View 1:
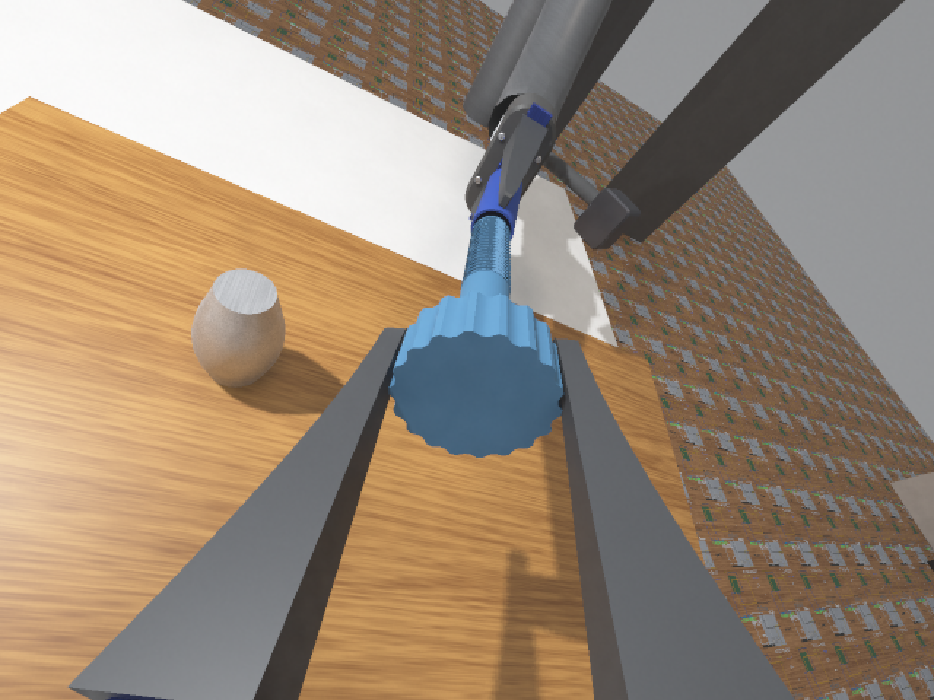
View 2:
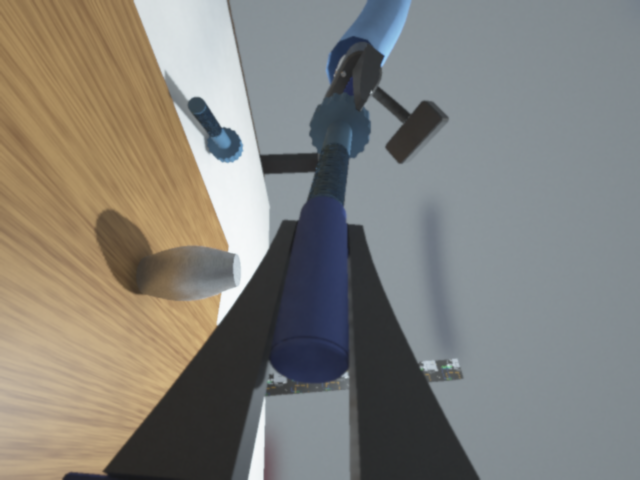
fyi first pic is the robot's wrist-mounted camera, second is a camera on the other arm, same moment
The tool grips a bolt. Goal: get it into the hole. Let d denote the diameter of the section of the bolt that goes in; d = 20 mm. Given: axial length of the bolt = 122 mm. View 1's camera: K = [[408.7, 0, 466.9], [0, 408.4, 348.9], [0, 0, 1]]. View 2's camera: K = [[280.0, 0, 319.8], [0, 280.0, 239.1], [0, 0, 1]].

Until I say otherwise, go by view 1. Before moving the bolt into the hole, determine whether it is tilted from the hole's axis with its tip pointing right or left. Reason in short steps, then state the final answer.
Tip at (490, 234)
50 mm back along its center line: (486, 280)
If it were straight, that would be at (476, 282)
The difference has a component of 8.8 px right
At about 2.41 px/mm, that's 8.8 / 2.41 = 3.7 mm
Its back end leans asin(3.7 / 50) = 4° that way, so its tip points left
Answer: left
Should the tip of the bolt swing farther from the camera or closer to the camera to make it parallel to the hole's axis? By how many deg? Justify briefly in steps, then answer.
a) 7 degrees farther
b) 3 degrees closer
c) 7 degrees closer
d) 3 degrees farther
Tip at (490, 234)
50 mm back along its center line: (486, 280)
If it were straight, that would be at (476, 282)
The difference has a component of 4.8 px closer to the camera
At about 2.11 px/mm, that's 4.8 / 2.11 = 2.3 mm
Its back end leans asin(2.3 / 50) = 3° that way, so its tip points farther from the camera
Answer: b
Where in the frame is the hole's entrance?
(492, 230)
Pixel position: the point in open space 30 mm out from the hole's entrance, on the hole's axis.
(484, 255)
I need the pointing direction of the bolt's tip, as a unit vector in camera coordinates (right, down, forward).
[0.08, -0.60, 0.79]
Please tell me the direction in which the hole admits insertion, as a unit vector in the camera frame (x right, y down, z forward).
[0.16, -0.62, 0.77]
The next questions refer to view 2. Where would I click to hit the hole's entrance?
(323, 216)
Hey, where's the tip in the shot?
(324, 210)
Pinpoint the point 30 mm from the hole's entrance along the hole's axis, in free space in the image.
(326, 187)
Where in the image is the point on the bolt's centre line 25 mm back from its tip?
(329, 185)
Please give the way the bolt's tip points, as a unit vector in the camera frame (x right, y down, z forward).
[-0.13, 0.66, -0.74]
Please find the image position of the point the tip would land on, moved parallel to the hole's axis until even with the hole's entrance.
(323, 216)
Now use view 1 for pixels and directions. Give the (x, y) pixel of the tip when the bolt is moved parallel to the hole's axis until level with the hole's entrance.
(492, 230)
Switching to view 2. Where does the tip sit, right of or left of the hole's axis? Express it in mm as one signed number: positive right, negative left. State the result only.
0.2
